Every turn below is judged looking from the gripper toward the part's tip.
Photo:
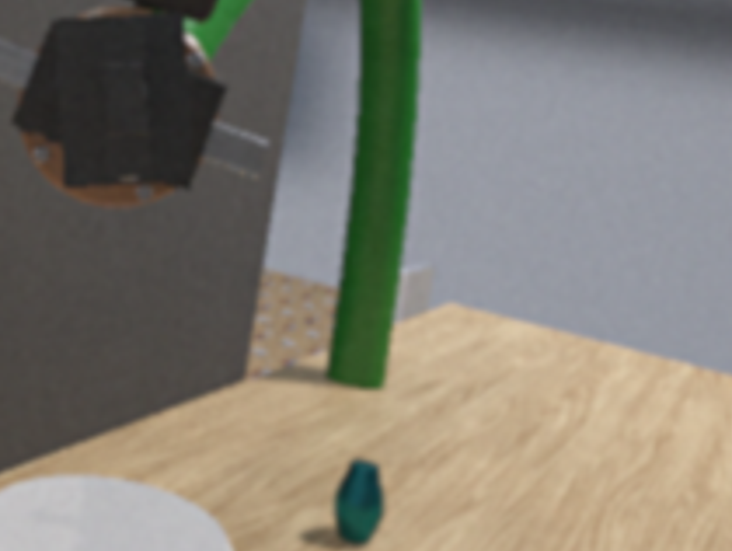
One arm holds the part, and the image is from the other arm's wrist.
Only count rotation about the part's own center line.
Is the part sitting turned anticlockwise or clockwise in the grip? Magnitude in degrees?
Clockwise, 24°
